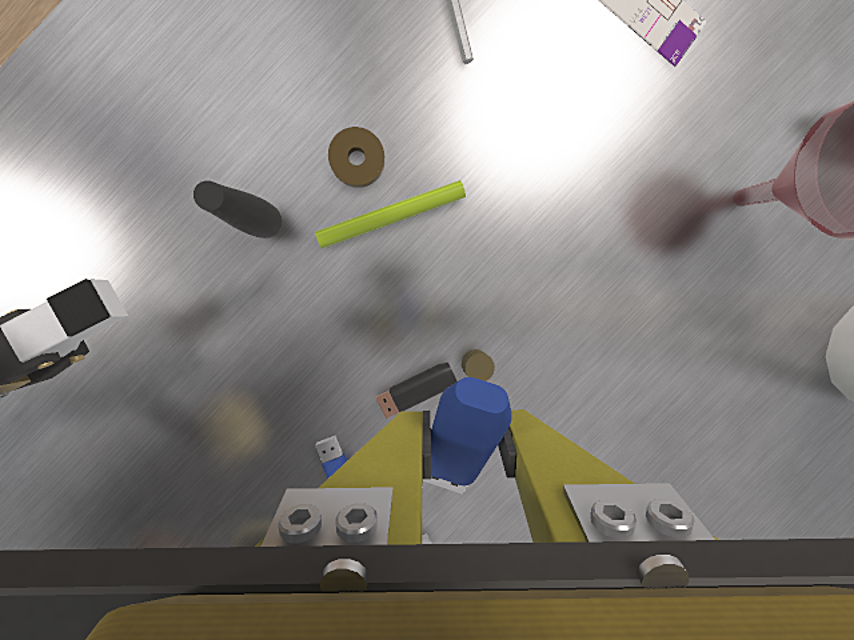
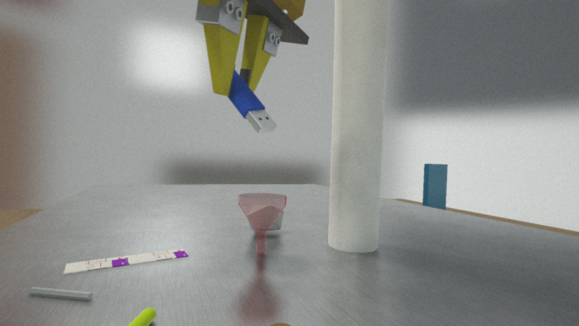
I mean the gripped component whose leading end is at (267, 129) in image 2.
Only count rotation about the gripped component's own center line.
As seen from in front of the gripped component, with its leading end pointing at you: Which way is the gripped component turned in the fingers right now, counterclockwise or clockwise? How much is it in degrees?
counterclockwise, 16.9°

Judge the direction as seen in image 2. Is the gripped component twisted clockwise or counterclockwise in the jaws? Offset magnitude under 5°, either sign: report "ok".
counterclockwise

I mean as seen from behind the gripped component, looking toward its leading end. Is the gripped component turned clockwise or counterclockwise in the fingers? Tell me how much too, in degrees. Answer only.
clockwise, 16.9°

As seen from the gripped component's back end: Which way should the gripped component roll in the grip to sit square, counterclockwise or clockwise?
counterclockwise
